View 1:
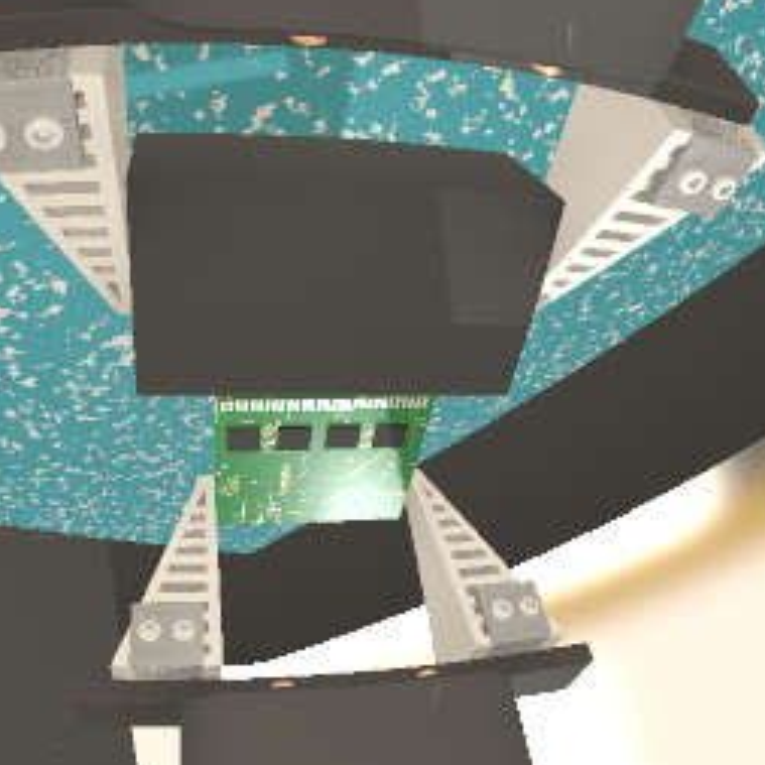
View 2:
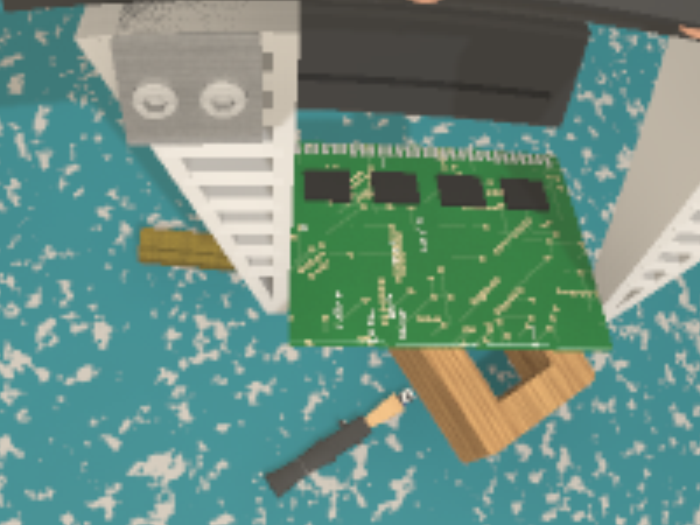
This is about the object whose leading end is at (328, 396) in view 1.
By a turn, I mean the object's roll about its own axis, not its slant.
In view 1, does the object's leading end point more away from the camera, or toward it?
Toward
